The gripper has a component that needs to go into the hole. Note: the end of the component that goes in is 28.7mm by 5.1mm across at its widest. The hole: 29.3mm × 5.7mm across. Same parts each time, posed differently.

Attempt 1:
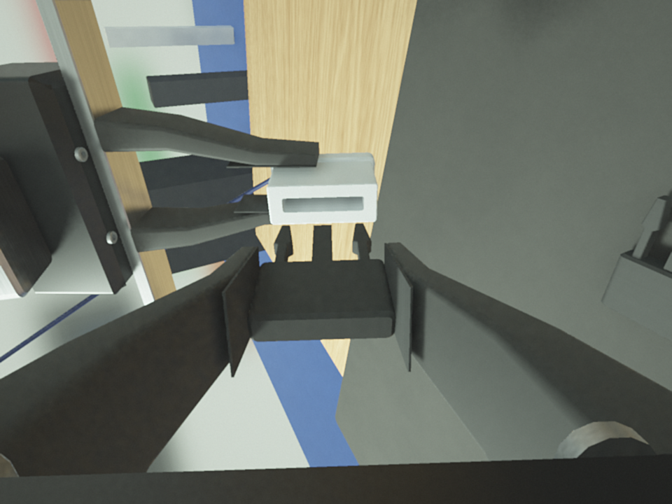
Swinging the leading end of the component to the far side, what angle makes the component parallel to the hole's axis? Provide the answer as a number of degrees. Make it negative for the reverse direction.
0
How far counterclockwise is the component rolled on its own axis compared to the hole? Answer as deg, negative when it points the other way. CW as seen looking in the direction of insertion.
0
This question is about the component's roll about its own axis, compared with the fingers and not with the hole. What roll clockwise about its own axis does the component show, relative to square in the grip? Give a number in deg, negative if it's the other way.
0
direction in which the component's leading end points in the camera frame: [-0.02, -0.53, 0.85]

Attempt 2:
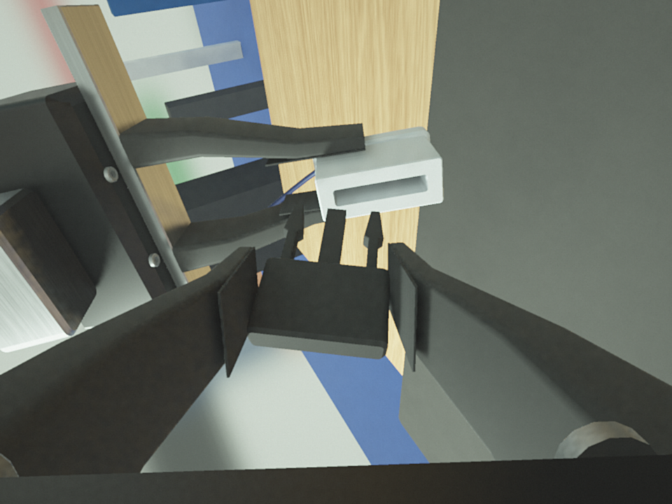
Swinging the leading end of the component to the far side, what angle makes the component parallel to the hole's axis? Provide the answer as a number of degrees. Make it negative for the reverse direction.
+15
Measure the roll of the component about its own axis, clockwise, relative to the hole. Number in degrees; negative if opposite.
+12
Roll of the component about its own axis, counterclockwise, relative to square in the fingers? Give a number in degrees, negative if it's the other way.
-2
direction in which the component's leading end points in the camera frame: [0.11, -0.75, 0.66]

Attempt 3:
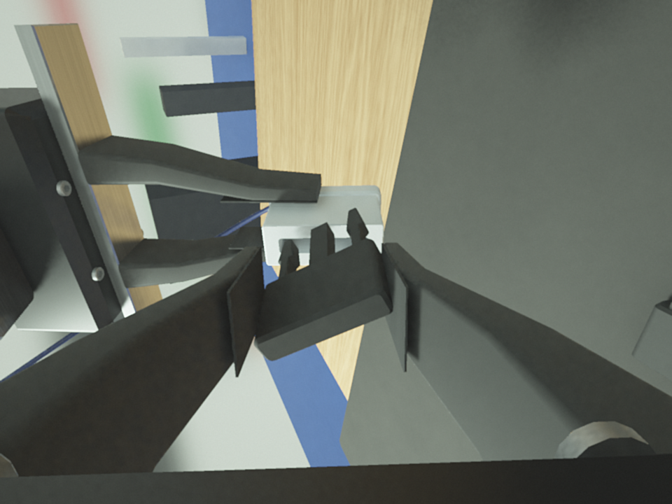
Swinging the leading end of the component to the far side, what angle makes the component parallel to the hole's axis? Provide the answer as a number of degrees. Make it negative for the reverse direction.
+1
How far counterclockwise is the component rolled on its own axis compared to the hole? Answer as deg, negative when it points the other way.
+27
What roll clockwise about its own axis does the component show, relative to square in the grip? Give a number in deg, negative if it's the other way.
-27
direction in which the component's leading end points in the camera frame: [-0.02, -0.53, 0.85]

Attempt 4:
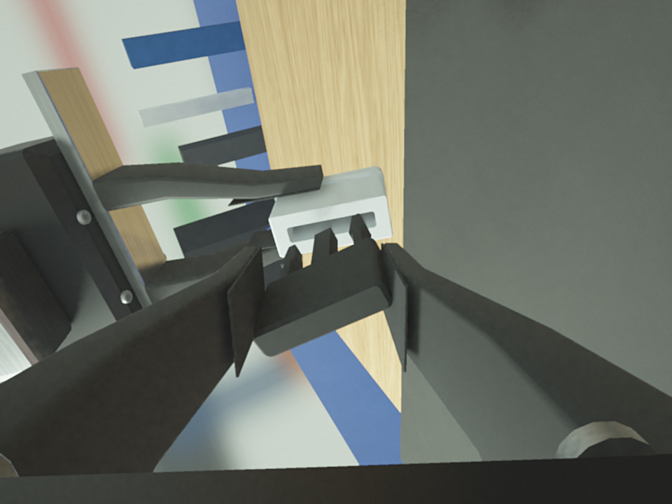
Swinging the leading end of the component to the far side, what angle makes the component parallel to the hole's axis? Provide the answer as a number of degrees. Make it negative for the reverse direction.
0
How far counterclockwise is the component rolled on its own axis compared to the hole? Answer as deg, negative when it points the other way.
+16
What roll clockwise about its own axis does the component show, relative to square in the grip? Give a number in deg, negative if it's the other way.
-27
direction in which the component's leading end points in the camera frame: [0.01, -0.46, 0.89]

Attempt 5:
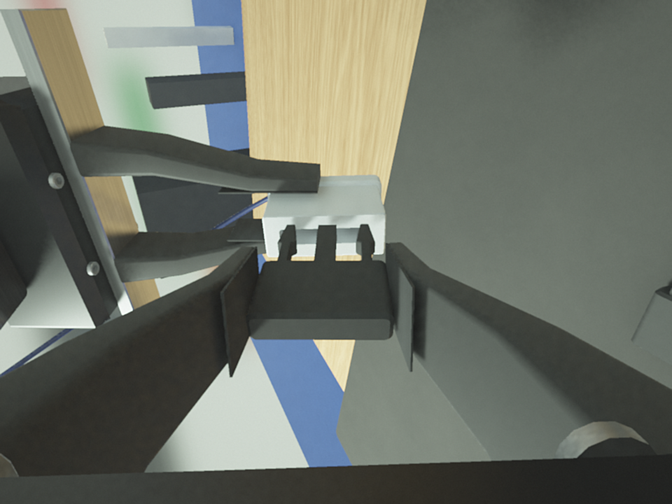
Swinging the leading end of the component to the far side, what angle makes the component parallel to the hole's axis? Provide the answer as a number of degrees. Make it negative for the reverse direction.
0
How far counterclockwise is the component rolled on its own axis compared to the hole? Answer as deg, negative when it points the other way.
0
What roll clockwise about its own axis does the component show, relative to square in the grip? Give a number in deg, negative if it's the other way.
0
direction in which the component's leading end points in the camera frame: [0.02, -0.53, 0.85]

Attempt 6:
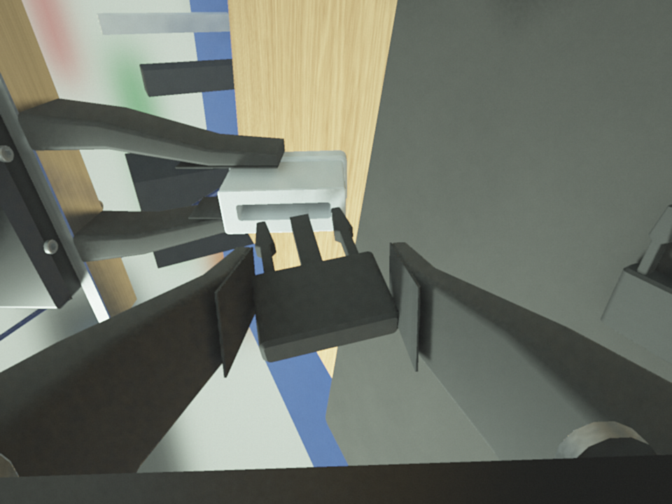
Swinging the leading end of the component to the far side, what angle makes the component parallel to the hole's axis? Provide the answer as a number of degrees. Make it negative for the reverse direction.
+7
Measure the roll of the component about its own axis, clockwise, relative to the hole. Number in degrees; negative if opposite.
-3
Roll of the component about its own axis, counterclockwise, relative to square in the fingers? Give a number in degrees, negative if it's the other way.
+2
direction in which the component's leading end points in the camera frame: [-0.24, -0.66, 0.71]

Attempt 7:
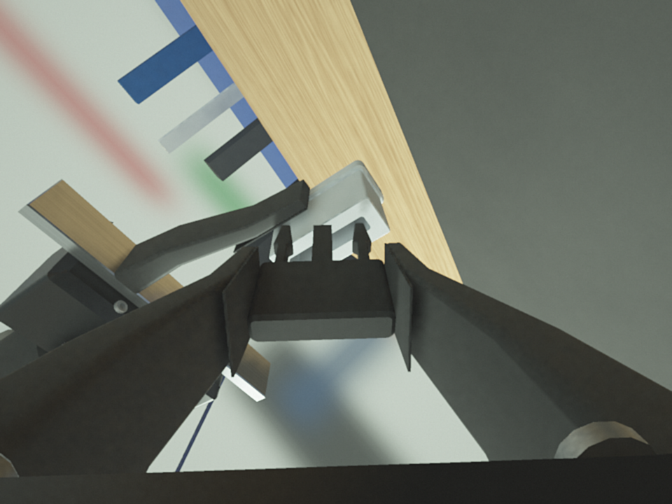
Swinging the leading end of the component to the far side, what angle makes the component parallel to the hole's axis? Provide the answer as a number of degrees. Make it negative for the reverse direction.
-1
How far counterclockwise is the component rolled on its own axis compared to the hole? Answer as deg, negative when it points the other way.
-32
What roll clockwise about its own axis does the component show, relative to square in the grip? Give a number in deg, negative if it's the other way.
0
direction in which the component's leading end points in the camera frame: [-0.02, -0.53, 0.85]

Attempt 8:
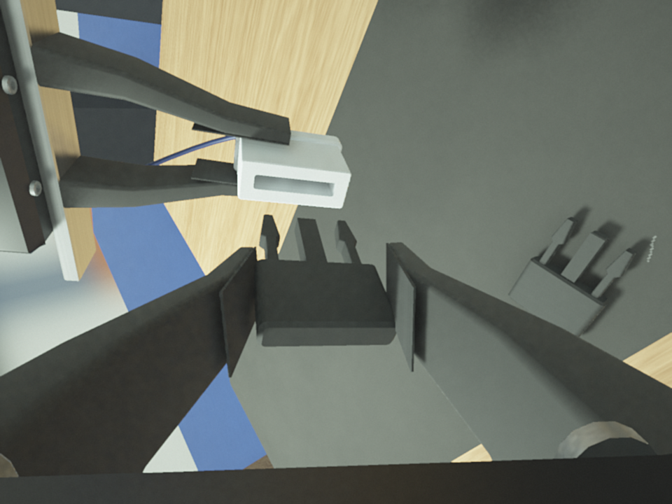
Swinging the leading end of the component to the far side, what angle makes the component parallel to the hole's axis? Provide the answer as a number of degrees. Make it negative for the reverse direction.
0
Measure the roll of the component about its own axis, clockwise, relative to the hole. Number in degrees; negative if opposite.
0
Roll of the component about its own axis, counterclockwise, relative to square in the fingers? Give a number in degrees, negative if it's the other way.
-14
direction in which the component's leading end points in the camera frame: [-0.20, -0.62, 0.76]
